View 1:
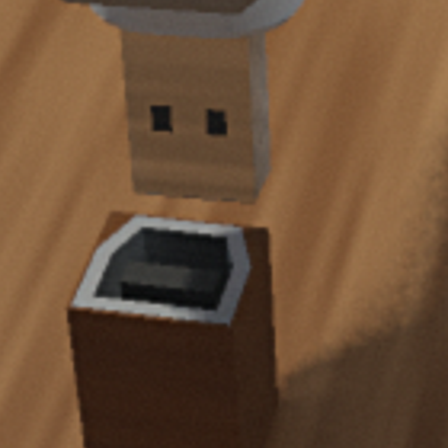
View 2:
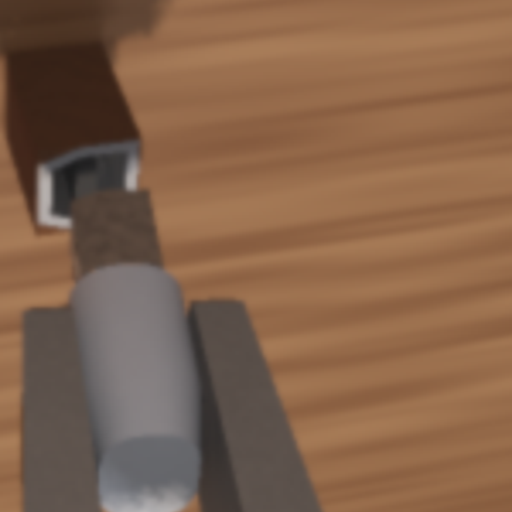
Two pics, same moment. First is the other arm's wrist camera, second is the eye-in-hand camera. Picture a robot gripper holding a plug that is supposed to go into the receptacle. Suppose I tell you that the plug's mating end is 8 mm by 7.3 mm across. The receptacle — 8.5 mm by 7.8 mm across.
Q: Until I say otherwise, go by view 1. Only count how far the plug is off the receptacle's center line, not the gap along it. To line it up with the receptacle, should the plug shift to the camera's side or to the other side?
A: the other side
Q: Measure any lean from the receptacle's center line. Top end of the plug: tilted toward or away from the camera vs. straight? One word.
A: away
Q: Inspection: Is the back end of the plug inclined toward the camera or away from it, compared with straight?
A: The back end is inclined 8° away from the camera.
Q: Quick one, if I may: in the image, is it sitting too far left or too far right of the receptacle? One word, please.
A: right
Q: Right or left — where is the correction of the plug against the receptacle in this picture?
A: Left
